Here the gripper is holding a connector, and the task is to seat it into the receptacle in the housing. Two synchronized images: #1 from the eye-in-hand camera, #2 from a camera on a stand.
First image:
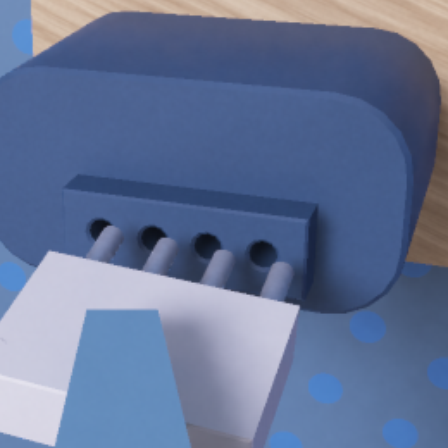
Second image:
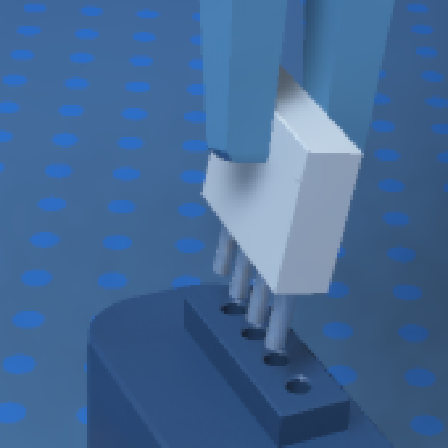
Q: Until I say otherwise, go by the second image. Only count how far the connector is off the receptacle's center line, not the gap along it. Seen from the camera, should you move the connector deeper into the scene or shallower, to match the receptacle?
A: Shallower
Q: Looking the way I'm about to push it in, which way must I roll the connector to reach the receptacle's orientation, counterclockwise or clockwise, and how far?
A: Counterclockwise, 5°.
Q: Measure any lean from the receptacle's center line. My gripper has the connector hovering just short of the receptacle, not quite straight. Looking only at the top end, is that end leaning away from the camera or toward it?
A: Away from the camera.
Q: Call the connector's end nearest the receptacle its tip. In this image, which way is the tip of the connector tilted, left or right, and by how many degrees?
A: Left, 8 degrees
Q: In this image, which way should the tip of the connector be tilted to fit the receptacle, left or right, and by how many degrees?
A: Right, 8 degrees
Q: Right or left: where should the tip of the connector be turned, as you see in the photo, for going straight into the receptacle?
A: right
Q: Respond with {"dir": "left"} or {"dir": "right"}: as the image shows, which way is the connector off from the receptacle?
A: {"dir": "left"}
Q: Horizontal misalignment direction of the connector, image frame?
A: left
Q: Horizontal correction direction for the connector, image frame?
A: right
